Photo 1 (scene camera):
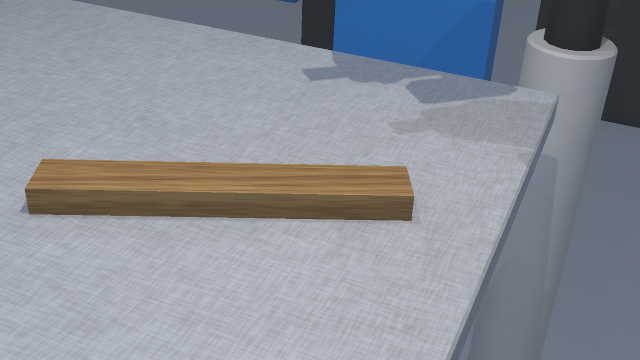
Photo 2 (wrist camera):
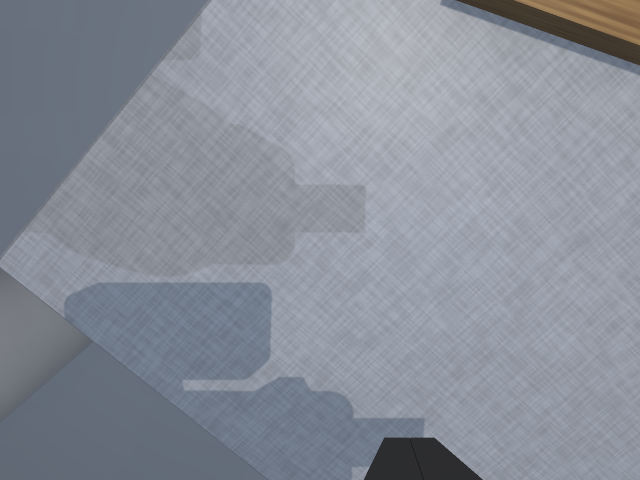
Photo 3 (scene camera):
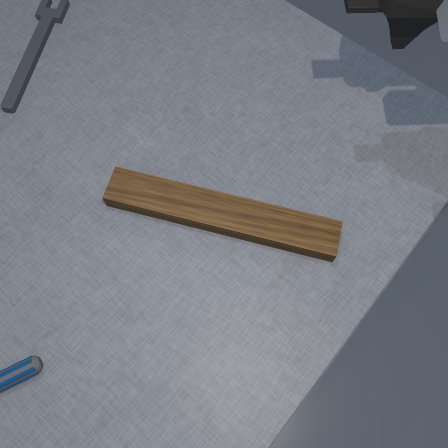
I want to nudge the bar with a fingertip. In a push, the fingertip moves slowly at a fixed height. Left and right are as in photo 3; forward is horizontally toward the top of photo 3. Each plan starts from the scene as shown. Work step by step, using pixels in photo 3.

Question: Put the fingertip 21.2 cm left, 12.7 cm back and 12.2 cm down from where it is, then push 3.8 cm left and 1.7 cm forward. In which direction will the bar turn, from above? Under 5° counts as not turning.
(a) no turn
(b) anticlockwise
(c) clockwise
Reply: Center of mass: [221, 213]
Path: [170, 224] to [135, 210]
Looking along the push, its line passes 3.6 cm left of the center of mass.
The fingertip meets that side 81° from head-on, so it slides along it, and the force ends up near the center of mass.
Answer: a

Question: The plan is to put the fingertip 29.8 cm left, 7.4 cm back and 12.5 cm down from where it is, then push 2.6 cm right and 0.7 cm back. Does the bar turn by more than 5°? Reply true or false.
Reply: Center of mass: [221, 213]
Path: [94, 180] to [118, 186]
The line of the push goes through the center of mass.
That leaves almost no lever to turn it.
Answer: false

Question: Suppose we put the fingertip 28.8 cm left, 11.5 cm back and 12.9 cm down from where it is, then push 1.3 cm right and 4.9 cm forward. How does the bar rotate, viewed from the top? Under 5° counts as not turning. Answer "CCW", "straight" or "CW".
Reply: Center of mass: [221, 213]
Path: [101, 216] to [117, 175]
Looking along the push, its line passes 12.4 cm left of the center of mass.
Pushing on the left turns it clockwise.
Answer: CW

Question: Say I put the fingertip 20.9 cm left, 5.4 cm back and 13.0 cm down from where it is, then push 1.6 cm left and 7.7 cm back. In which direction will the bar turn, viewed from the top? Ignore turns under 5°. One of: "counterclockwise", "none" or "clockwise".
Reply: Center of mass: [221, 213]
Path: [177, 167] to [159, 231]
Looking along the push, its line passes 6.0 cm right of the center of mass.
Pushing on the right turns it counterclockwise.
Answer: counterclockwise

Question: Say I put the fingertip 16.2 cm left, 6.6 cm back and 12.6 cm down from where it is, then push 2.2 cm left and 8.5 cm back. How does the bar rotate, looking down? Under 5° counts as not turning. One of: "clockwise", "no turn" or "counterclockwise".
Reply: Center of mass: [221, 213]
Path: [218, 175] to [196, 247]
Looking along the push, its line passes 1.5 cm right of the center of mass.
Pushing on the right turns it counterclockwise.
Answer: counterclockwise

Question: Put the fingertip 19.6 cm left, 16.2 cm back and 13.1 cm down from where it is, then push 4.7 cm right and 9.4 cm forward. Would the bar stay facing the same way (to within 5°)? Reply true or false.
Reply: Center of mass: [221, 213]
Path: [185, 259] to [229, 180]
Looking along the push, its line passes 1.1 cm left of the center of mass.
Pushing on the left turns it clockwise.
Answer: false

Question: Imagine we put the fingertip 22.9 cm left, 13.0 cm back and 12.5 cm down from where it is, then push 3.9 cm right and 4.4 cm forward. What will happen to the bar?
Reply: Center of mass: [221, 213]
Path: [154, 228] to [192, 191]
Looking along the push, its line passes 4.0 cm left of the center of mass.
Pushing on the left turns it clockwise.
Answer: It slides, and turns clockwise by about 20° (seen from above).

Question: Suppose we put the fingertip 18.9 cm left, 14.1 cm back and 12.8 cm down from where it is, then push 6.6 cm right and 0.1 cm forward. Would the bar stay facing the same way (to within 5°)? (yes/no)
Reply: Center of mass: [221, 213]
Path: [192, 239] to [255, 238]
Looking along the push, its line passes 2.9 cm right of the center of mass.
The fingertip meets that side 74° from head-on, so it slides along it, and the force ends up near the center of mass.
Answer: yes
